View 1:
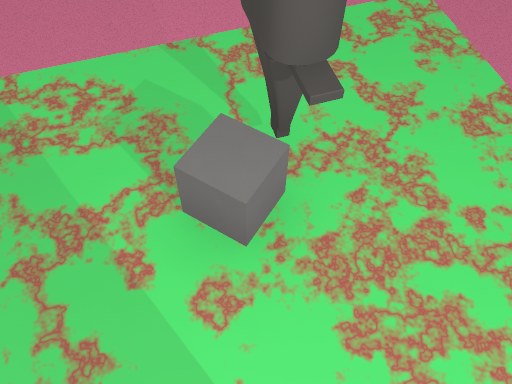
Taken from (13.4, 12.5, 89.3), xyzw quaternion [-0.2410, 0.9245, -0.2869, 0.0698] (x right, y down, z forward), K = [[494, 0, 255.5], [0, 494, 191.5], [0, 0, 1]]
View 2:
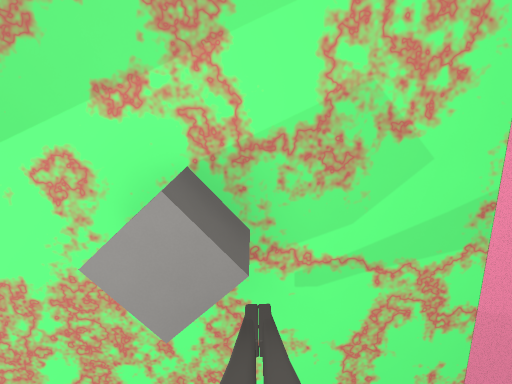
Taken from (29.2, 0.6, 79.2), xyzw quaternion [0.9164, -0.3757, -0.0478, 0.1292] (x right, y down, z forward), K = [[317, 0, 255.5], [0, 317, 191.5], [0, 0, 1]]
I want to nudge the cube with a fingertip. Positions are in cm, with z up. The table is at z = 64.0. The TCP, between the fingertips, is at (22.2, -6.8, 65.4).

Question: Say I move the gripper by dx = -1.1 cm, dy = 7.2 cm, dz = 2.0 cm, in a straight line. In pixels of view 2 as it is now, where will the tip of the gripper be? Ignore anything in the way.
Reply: (116, 251)

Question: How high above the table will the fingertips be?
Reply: 3.4 cm

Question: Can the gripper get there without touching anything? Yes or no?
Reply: No
